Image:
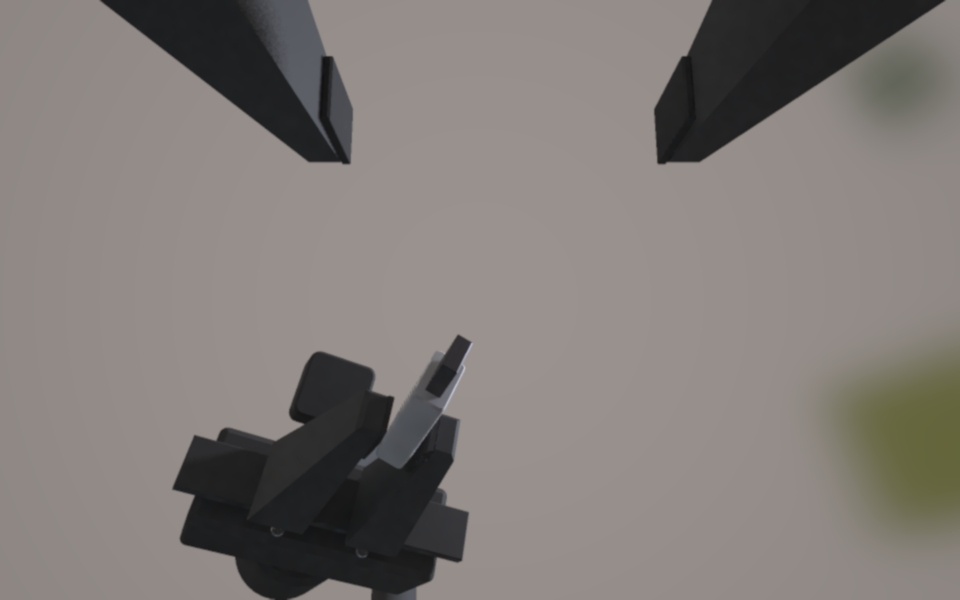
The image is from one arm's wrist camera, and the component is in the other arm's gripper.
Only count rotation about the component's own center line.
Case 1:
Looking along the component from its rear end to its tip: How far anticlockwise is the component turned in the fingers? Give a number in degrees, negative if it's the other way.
16.6
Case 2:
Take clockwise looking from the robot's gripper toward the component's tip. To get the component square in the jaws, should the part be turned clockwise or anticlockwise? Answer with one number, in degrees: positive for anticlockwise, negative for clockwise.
-16.6
